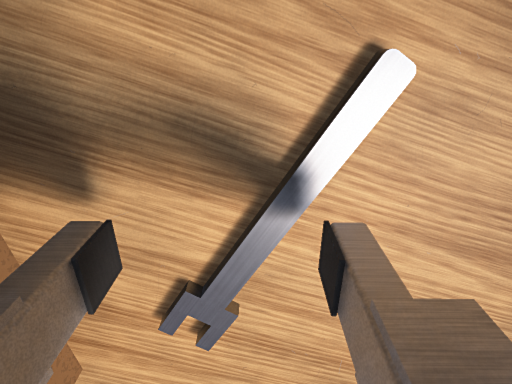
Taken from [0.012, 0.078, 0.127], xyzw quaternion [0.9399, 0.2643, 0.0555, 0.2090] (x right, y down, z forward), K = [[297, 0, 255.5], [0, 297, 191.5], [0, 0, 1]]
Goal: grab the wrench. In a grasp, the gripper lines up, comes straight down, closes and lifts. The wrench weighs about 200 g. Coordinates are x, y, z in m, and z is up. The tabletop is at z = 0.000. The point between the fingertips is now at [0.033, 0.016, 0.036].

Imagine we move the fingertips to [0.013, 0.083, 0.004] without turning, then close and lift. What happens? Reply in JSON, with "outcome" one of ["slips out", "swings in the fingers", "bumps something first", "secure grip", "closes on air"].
{"outcome": "bumps something first"}

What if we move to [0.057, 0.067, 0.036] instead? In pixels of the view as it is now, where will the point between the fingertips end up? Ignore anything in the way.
[357, 164]

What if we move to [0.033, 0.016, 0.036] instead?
[217, 244]

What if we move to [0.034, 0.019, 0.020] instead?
[228, 217]
